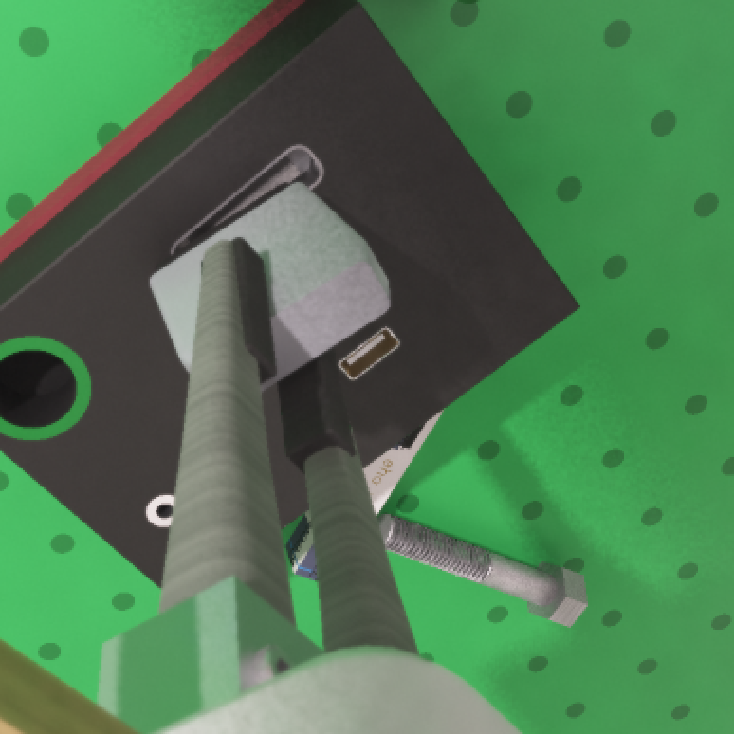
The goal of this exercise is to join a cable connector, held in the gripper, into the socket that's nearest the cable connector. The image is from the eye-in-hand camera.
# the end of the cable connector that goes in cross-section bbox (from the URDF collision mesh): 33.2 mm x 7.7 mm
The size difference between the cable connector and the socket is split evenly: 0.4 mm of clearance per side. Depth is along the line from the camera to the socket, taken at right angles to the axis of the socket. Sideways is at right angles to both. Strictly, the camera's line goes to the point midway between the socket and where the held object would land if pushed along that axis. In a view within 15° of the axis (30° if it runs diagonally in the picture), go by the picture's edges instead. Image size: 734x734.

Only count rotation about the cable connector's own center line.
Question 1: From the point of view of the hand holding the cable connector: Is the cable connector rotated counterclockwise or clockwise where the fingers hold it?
clockwise
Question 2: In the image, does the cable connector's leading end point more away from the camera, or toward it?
away
